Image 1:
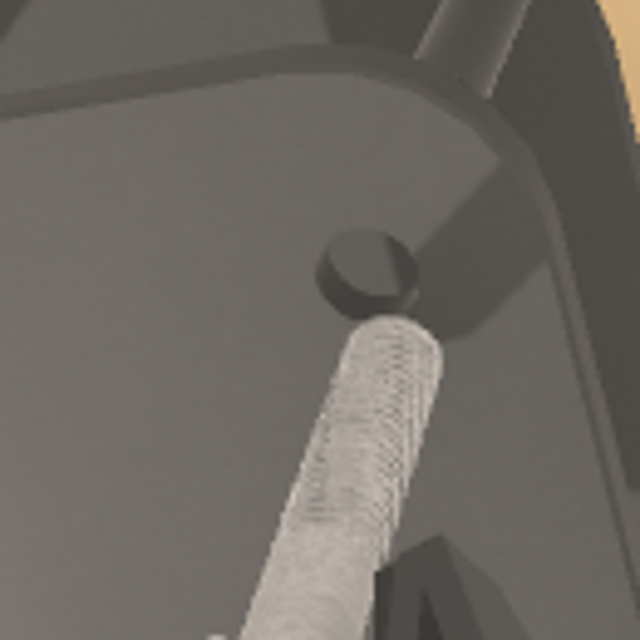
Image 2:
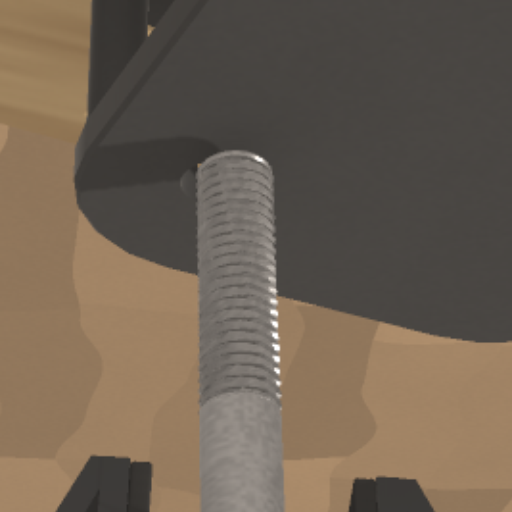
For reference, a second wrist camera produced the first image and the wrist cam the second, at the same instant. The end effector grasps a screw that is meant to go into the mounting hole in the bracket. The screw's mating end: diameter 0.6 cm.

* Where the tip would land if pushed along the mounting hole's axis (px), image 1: [400, 341]
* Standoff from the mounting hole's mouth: 2 mm
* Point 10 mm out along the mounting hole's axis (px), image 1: [329, 358]
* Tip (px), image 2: [234, 171]
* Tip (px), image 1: [394, 356]
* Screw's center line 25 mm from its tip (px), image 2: [241, 456]
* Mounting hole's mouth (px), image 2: [219, 183]

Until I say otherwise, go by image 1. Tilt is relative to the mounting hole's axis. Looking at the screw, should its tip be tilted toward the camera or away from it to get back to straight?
away

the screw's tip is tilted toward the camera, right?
yes

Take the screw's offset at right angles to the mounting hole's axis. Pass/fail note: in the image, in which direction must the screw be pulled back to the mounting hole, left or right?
Left
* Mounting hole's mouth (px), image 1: [366, 276]

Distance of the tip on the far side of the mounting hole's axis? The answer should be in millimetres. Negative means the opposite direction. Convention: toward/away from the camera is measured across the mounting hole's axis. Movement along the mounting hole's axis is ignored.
3
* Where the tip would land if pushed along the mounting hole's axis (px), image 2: [234, 151]

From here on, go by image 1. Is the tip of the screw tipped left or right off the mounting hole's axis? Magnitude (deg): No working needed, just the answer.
Left, 2°

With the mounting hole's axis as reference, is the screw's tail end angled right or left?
Right

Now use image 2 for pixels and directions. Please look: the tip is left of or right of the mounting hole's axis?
Right

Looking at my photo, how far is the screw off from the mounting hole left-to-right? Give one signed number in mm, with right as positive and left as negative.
+1 mm
